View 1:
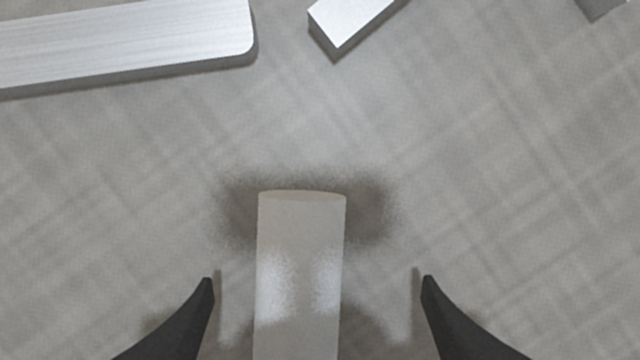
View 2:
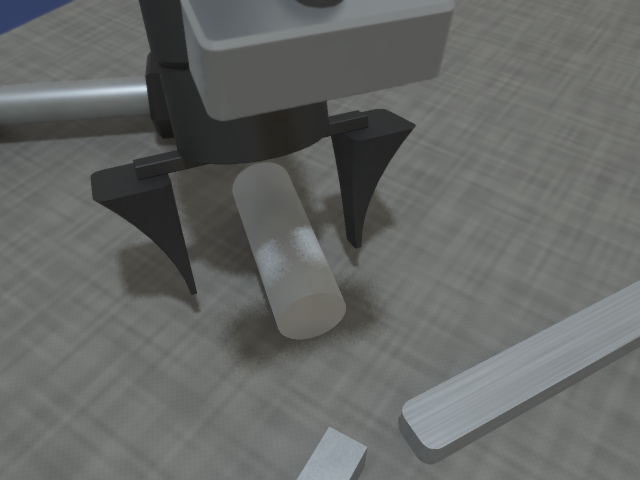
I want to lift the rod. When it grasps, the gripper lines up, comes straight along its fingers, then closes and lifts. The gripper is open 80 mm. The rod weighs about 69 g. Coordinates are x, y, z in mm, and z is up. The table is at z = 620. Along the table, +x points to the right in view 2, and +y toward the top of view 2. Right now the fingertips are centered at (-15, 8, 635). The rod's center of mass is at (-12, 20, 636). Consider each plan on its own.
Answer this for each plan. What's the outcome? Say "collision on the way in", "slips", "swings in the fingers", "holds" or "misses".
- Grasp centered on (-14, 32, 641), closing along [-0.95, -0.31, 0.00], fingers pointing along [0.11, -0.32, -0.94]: holds
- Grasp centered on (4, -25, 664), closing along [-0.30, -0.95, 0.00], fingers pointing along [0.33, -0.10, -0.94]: misses
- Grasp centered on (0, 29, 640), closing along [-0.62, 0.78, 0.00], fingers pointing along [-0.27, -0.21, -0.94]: collision on the way in
